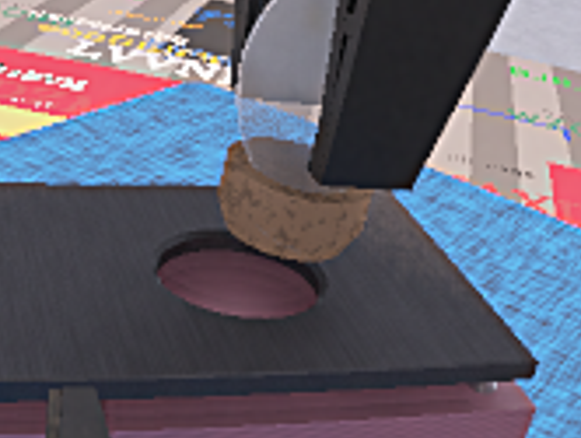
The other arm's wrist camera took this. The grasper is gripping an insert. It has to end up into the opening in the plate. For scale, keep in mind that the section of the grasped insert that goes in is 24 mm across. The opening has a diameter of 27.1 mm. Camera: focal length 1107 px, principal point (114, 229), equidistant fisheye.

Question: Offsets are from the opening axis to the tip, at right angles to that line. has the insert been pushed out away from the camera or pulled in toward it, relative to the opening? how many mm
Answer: pushed out away from the camera, 3.0 mm
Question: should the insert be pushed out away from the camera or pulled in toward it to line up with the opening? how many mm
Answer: pulled in toward the camera, 3.0 mm
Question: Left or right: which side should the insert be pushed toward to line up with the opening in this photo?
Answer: left
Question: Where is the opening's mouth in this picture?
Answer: (240, 270)
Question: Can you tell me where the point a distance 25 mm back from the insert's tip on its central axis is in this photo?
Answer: (322, 86)
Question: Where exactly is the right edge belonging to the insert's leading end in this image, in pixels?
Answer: (342, 245)
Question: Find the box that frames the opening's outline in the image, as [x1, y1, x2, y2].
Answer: [157, 232, 321, 314]
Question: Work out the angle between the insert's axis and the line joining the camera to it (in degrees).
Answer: 65.7°
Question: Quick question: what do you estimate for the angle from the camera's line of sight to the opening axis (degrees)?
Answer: 61.9°
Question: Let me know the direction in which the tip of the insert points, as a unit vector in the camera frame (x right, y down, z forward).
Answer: [-0.18, 0.88, 0.44]
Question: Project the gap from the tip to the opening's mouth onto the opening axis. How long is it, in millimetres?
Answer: 7.0 mm
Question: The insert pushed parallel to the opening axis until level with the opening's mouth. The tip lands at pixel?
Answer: (276, 268)
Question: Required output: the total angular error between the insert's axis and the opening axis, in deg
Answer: 4.8°
